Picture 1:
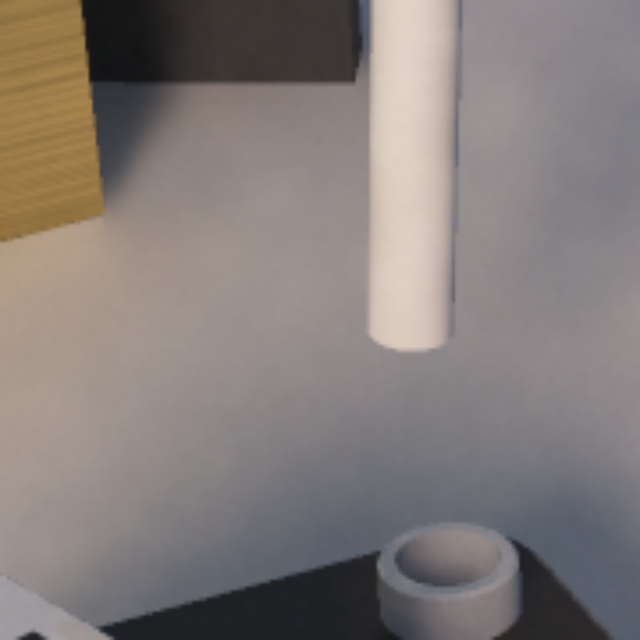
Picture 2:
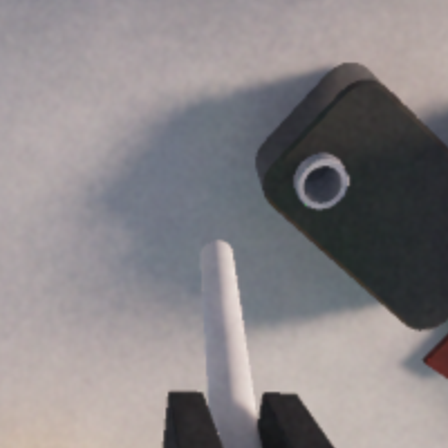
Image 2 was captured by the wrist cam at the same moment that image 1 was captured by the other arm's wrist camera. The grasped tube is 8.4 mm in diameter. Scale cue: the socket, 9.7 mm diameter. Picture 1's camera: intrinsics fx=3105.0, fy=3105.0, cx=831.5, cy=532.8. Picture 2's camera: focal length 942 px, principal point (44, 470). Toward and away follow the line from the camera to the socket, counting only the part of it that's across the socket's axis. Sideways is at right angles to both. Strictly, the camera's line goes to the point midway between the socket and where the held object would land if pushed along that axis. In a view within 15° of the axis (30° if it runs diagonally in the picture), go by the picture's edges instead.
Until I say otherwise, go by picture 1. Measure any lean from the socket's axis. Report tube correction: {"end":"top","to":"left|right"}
{"end":"top","to":"left"}

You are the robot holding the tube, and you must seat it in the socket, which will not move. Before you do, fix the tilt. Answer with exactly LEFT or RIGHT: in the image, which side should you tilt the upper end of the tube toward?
LEFT

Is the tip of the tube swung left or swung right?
It's swung left.

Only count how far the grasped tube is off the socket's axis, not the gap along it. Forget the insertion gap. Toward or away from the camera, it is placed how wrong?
Too far away from the camera

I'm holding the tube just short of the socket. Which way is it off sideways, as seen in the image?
Left.

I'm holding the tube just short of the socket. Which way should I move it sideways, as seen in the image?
Right.

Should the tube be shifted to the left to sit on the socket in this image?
No
